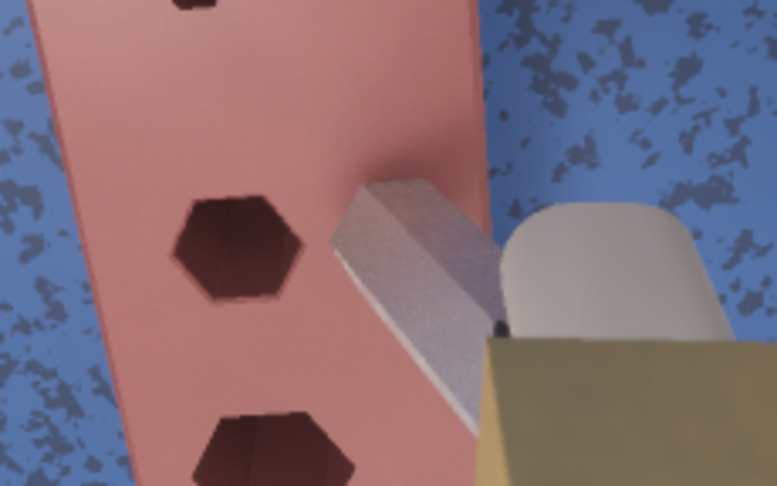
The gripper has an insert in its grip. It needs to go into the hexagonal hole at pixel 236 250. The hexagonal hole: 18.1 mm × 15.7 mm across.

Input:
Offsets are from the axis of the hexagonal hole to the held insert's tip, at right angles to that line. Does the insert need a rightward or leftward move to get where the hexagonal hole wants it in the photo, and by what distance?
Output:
Leftward, 21 mm
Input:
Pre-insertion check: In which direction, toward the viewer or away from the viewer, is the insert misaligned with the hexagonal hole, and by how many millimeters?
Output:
Toward the viewer, 7 mm
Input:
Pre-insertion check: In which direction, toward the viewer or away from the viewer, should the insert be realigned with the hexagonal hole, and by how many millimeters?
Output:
Away from the viewer, 7 mm
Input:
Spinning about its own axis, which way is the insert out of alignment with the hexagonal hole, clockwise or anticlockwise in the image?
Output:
It's out clockwise.
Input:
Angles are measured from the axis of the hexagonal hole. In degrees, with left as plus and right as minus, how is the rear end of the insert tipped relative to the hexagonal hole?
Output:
-16.4°
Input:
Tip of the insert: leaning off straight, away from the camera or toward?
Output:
Away
